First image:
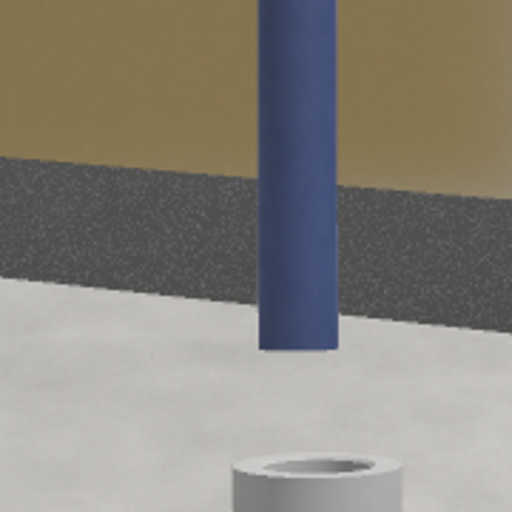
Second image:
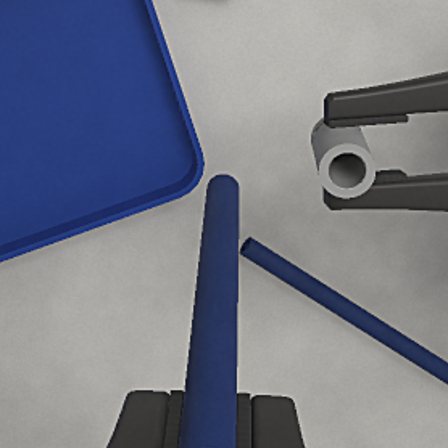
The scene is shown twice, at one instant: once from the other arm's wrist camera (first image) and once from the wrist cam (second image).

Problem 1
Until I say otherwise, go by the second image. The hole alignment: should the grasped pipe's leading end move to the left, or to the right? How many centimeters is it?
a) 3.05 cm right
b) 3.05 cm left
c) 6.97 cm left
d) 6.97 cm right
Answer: a
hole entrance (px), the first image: [317, 464]
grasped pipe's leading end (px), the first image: [298, 348]
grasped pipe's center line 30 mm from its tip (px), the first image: [297, 45]
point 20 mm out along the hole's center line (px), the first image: [316, 222]
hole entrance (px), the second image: [347, 171]
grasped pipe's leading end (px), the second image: [223, 189]
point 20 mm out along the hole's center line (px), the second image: [355, 196]
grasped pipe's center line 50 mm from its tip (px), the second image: [218, 267]
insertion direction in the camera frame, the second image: [0.03, -0.25, 0.97]
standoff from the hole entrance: 0.69 cm
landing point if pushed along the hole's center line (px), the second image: [223, 181]
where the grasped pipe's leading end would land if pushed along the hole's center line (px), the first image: [298, 418]

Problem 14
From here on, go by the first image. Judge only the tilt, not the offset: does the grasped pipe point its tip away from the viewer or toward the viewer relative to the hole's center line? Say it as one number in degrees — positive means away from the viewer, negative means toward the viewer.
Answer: 0

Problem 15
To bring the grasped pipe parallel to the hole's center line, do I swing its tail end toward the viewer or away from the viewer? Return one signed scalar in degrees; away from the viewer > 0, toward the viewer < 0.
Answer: 0

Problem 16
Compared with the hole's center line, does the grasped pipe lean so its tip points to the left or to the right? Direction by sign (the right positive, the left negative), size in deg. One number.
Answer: 0

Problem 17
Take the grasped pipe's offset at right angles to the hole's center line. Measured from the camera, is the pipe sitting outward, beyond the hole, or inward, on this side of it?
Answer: Outward

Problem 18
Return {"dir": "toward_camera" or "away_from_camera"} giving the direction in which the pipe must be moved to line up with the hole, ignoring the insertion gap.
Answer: {"dir": "toward_camera"}
